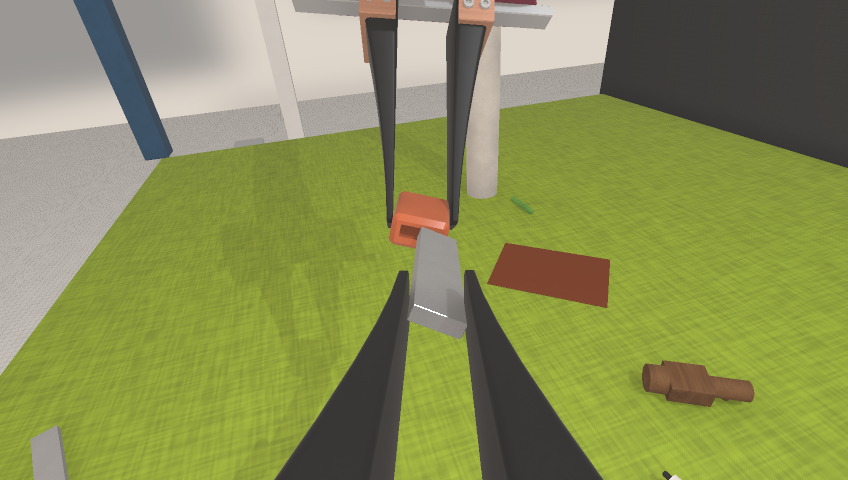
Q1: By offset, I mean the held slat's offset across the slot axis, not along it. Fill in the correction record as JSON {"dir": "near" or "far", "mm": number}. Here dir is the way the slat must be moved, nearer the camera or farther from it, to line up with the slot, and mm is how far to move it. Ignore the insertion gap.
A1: {"dir": "near", "mm": 1.0}
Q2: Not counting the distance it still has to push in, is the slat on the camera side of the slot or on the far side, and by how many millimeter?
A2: On the far side, 1.0 mm.
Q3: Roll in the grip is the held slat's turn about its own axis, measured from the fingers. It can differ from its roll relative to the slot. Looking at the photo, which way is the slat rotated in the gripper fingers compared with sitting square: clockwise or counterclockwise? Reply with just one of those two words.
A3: clockwise
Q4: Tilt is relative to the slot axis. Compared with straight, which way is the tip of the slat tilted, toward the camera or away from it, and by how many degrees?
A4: Away from the camera, 8°
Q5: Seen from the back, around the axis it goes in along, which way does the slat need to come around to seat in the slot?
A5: Counterclockwise
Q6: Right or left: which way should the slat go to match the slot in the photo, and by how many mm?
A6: Left, 8.2 mm
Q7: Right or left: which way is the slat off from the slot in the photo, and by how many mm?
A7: Right, 8.2 mm
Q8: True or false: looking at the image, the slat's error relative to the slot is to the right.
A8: True
